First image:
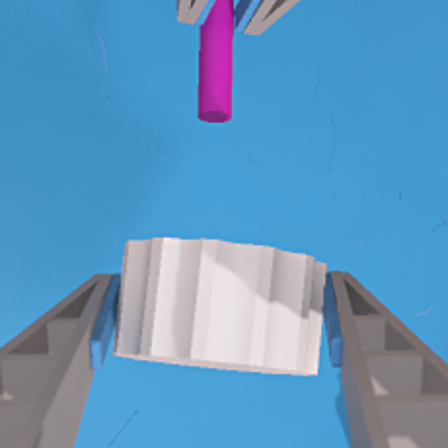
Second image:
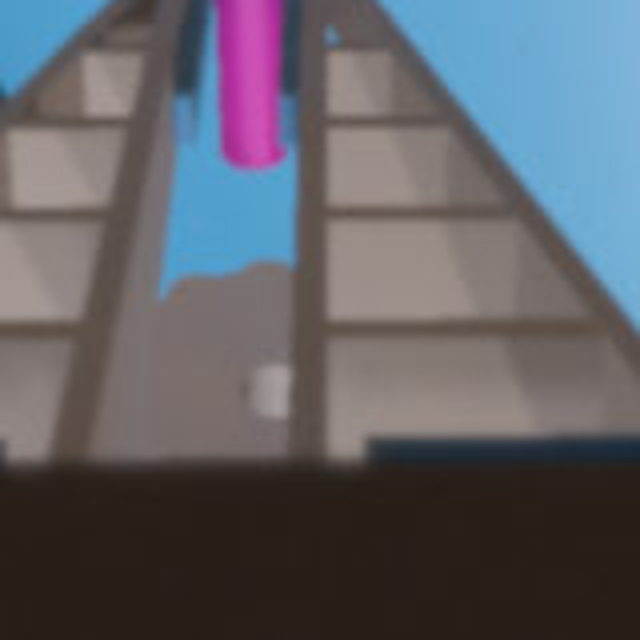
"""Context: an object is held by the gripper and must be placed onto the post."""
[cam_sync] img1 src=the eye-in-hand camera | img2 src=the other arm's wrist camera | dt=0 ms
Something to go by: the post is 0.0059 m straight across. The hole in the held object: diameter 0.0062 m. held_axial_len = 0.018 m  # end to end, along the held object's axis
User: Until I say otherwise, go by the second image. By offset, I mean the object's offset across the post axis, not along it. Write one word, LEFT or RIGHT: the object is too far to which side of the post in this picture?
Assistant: RIGHT

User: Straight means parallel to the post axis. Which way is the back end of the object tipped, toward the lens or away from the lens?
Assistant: Away from the lens

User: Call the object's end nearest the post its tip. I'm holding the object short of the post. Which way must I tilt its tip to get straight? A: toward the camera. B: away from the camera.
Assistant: B

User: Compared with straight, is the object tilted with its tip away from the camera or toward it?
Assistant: It's tilted with its tip toward the camera.

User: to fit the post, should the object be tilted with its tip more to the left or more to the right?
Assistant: left

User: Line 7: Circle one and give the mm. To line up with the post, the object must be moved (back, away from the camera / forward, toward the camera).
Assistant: Back, away from the camera, 3.1 mm

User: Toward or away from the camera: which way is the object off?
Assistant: Toward the camera

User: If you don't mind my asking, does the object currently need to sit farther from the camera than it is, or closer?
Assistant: farther
